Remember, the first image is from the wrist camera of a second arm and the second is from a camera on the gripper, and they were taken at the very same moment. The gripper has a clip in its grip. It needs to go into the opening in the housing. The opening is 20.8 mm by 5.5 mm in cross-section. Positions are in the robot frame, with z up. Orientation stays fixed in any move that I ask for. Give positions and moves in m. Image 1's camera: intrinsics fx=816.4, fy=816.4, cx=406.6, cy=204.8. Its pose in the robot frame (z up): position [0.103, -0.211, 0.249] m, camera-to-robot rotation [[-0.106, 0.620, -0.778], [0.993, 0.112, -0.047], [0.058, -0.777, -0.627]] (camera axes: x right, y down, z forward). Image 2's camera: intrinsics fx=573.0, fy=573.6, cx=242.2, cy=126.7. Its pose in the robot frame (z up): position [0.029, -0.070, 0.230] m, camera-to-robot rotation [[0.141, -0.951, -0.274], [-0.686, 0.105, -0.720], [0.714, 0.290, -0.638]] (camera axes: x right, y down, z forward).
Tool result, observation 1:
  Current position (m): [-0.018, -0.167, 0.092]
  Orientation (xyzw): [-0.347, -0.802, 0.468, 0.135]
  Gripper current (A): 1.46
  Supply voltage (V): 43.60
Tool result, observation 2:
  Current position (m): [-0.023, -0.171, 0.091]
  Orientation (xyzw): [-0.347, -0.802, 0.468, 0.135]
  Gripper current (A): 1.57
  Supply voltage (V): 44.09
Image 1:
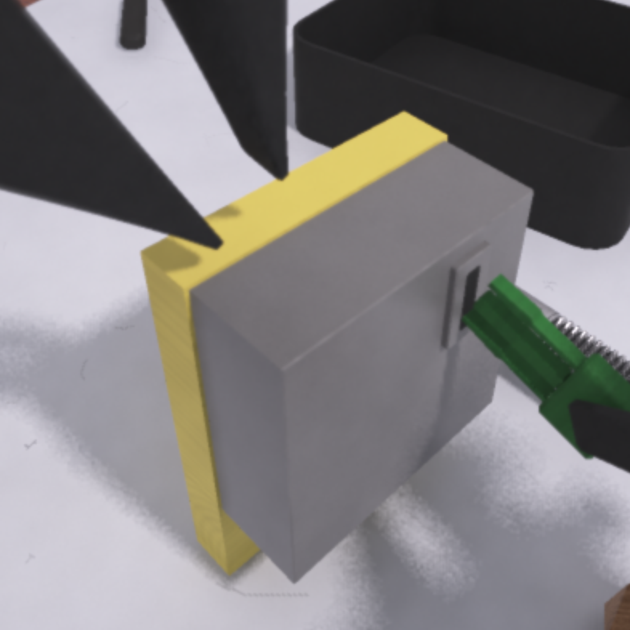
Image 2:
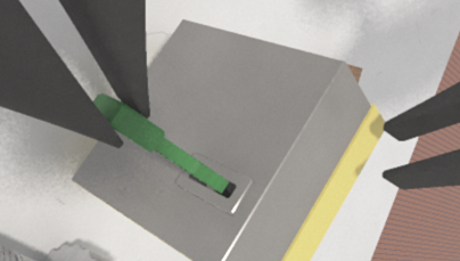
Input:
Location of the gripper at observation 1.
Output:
[-0.018, -0.167, 0.092]

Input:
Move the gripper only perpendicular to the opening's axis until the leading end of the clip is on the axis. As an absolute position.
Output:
[-0.023, -0.171, 0.088]
